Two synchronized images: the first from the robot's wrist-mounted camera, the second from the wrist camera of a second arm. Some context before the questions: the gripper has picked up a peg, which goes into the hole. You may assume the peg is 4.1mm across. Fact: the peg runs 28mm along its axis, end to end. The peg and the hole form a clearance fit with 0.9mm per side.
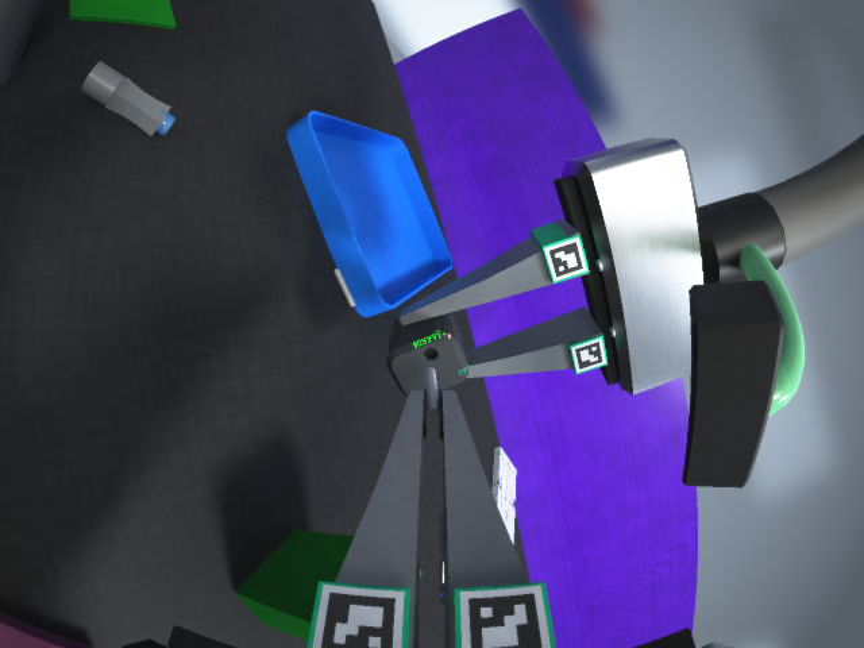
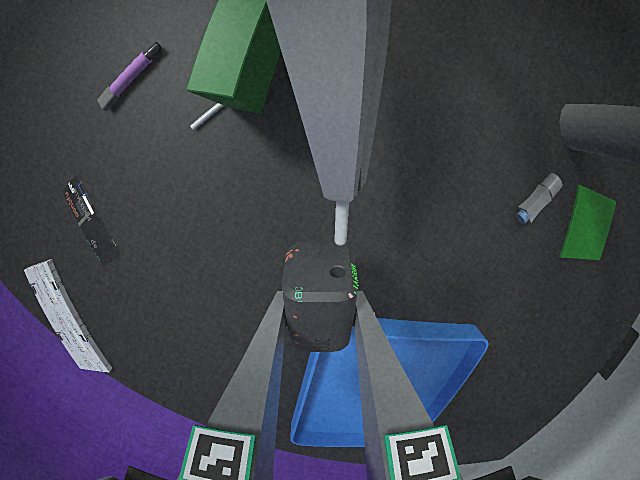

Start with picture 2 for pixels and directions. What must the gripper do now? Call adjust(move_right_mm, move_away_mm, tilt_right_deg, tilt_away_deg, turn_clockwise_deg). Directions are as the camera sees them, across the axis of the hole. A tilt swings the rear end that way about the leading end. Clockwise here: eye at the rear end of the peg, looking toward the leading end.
adjust(-0.3, -0.7, 0, 0, 0)
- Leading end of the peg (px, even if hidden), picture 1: [430, 369]
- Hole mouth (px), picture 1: [430, 354]
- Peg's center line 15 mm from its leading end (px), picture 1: [431, 390]
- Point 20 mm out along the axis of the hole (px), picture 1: [432, 380]
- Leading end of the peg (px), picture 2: [340, 244]
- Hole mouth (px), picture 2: [337, 271]
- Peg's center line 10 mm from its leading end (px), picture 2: [341, 220]
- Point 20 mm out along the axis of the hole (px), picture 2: [340, 227]
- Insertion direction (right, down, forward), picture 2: [0.00, 0.79, 0.61]
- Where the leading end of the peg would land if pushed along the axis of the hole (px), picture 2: [338, 270]
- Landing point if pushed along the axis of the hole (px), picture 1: [429, 354]
